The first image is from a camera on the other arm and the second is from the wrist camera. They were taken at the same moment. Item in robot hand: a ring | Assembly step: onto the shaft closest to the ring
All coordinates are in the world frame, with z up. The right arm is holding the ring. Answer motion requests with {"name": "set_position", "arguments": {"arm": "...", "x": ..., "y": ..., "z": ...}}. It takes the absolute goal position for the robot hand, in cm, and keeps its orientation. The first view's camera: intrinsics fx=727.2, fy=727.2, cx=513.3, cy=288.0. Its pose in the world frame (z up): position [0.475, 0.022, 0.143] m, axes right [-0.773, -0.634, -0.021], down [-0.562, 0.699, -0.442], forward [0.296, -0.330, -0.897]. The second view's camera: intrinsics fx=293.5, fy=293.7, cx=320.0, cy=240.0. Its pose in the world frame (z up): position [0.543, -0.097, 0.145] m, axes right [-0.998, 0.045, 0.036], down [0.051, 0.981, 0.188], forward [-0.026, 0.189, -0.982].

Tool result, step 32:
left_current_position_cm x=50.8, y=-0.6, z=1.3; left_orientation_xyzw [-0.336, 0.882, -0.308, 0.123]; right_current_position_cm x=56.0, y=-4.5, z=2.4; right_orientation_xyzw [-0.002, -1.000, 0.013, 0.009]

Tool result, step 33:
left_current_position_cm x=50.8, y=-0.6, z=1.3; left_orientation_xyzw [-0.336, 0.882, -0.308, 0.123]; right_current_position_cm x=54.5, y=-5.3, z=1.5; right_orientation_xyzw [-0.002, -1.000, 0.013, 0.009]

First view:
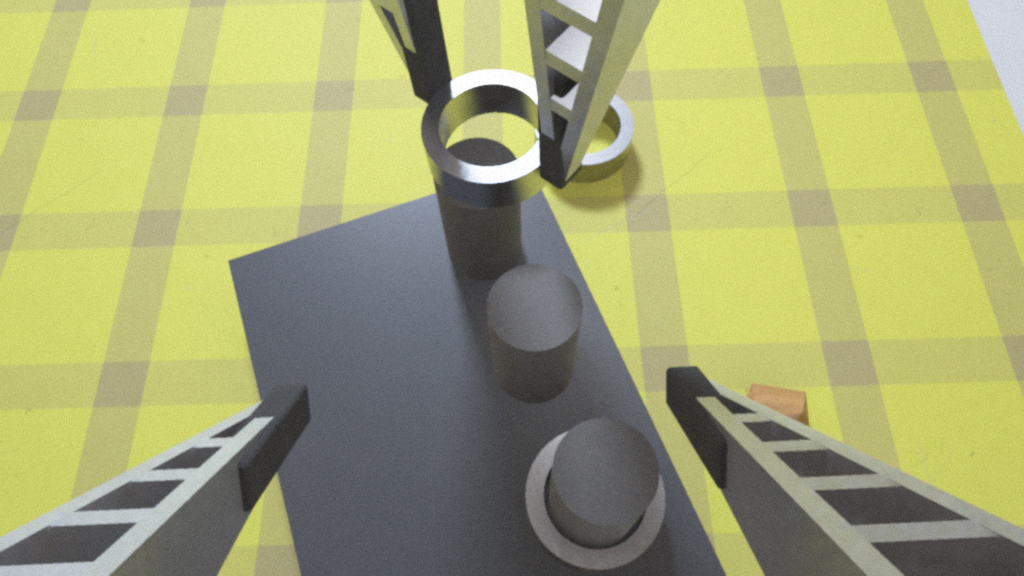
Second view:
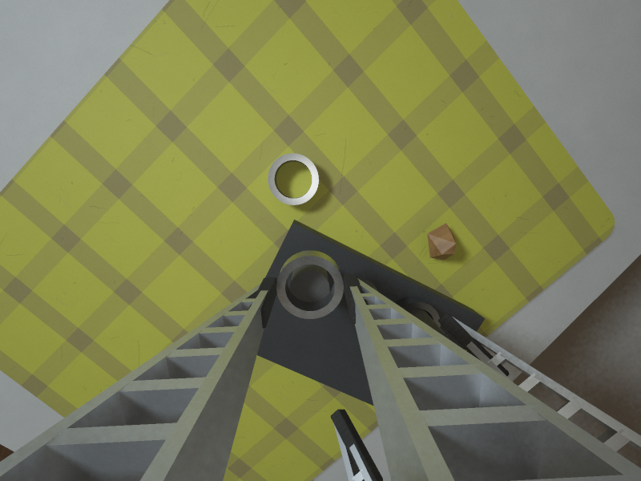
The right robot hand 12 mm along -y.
{"name": "set_position", "arguments": {"arm": "right", "x": 54.5, "y": -6.5, "z": 1.5}}
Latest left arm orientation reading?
[-0.336, 0.882, -0.308, 0.123]
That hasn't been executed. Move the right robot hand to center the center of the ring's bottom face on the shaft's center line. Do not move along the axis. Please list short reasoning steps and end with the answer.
Now at x=54.5, y=-5.3, z=1.5
Move by x=0.1, y=0.6, z=0.0
x: 54.5 + 0.1 = 54.6
y: -5.3 + 0.6 = -4.7
z: 1.5 + 0.0 = 1.5
Final answer: {"name": "set_position", "arguments": {"arm": "right", "x": 54.6, "y": -4.7, "z": 1.5}}
